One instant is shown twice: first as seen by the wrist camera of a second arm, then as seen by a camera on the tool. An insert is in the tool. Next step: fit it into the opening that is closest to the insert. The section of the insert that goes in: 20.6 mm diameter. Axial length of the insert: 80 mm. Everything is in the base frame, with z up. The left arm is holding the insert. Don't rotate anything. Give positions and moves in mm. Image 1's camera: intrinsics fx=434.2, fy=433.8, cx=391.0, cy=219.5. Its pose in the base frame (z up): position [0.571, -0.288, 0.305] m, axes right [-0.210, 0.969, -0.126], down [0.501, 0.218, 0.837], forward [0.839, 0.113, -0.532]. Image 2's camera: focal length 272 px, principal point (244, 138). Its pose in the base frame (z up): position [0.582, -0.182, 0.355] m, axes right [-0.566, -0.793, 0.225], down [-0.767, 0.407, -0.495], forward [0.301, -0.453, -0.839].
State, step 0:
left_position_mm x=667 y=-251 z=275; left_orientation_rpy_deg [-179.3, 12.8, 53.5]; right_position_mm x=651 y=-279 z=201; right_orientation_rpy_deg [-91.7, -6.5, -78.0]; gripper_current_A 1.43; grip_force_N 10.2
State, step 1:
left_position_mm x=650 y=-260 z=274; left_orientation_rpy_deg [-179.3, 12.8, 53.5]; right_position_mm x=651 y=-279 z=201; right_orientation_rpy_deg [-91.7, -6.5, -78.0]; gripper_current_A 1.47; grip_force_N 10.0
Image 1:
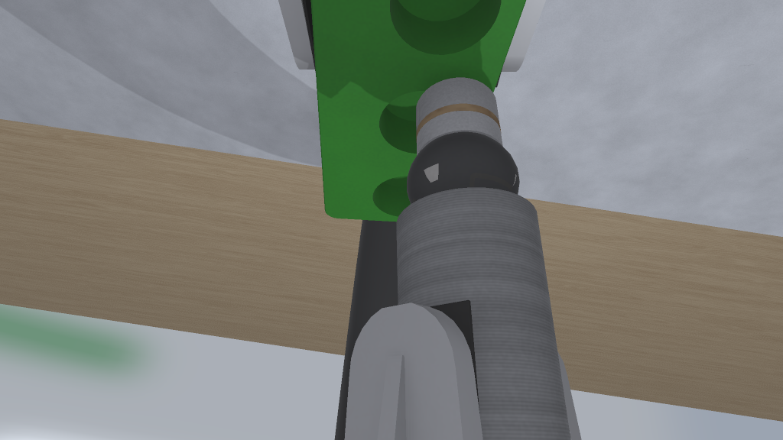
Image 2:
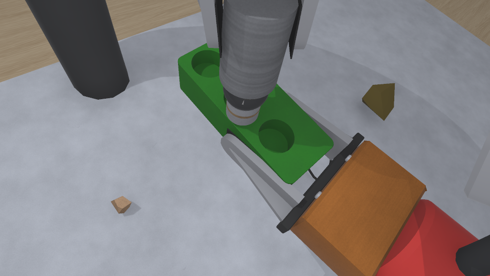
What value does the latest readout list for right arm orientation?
[-91.7, -6.5, -78.0]
